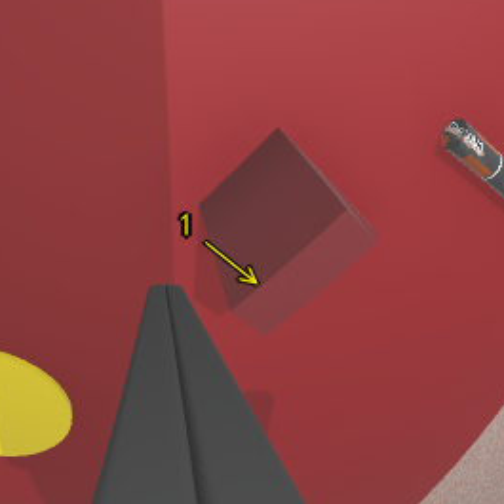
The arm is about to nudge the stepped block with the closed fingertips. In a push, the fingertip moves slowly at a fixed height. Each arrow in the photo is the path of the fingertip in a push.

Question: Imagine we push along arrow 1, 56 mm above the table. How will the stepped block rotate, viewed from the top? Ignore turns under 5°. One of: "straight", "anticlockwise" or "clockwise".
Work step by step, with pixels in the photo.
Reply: The push goes from [205, 242] to [256, 282].
In the photo, it goes mostly right.
The center of mass is at [286, 225]. Projected to the push's height, it's at [312, 270].
The push's line passes below the center of mass.
Pushing right, below the center of mass, turns it counterclockwise.
Answer: anticlockwise
